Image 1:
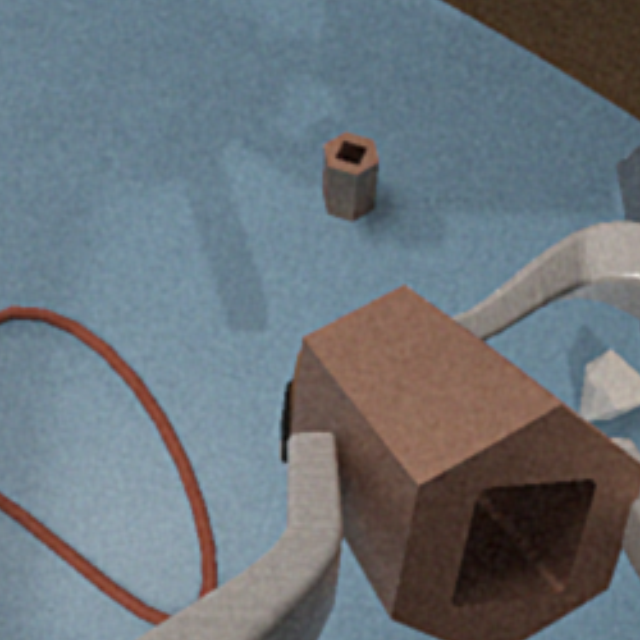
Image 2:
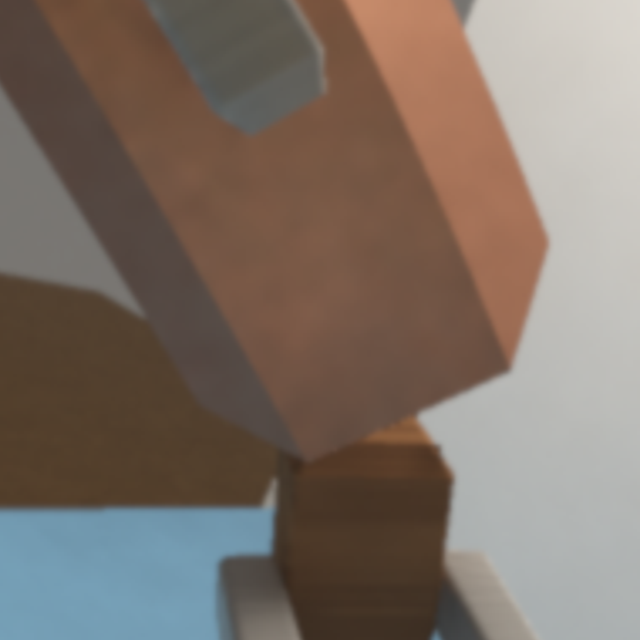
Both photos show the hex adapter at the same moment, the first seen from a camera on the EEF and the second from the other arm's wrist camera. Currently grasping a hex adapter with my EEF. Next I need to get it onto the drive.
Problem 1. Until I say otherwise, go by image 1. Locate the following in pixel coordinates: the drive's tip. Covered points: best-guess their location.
(342, 392)
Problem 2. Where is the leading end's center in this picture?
(387, 389)
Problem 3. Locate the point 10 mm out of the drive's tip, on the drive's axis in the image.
(349, 383)
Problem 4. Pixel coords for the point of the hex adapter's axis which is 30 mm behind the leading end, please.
(491, 506)
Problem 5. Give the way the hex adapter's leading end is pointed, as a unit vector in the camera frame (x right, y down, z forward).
[-0.24, -0.31, 0.92]
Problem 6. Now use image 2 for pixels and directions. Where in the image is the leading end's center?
(375, 328)
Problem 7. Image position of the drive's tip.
(365, 425)
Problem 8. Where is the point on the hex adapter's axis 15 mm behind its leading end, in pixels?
(288, 154)
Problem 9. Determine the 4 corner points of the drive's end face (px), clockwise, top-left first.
(293, 404), (415, 407), (443, 448), (307, 446)
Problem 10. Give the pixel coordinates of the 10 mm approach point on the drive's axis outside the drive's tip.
(373, 302)
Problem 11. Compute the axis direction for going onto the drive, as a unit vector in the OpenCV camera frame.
[0.00, 0.95, 0.30]
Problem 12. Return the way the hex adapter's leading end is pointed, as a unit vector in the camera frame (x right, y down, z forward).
[0.50, 0.74, 0.45]
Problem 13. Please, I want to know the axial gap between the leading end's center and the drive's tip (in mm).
9.1 mm
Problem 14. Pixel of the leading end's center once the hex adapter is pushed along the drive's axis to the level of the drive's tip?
(366, 446)
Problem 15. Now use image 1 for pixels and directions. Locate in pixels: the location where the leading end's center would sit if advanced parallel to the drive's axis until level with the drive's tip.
(378, 396)
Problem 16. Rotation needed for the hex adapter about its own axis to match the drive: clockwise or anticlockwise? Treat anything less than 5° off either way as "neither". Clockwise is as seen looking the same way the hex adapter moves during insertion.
neither
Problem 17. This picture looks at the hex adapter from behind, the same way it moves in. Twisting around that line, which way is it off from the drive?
Clockwise.
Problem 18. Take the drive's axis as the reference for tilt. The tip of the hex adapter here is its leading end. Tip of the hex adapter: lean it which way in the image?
Right
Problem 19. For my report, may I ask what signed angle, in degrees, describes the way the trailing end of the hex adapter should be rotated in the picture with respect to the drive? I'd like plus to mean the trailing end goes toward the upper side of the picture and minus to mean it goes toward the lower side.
+29.2°
